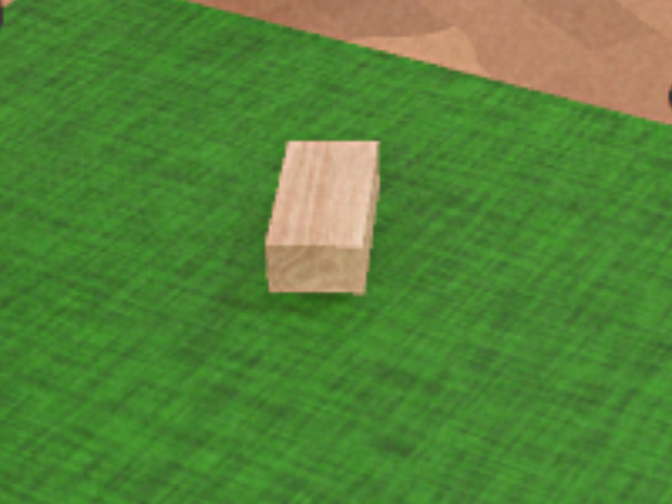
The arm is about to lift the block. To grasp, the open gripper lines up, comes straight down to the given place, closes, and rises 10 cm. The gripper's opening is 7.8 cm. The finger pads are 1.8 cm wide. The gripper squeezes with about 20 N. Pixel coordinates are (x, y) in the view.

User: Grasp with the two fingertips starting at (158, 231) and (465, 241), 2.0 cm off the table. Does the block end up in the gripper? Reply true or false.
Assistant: false
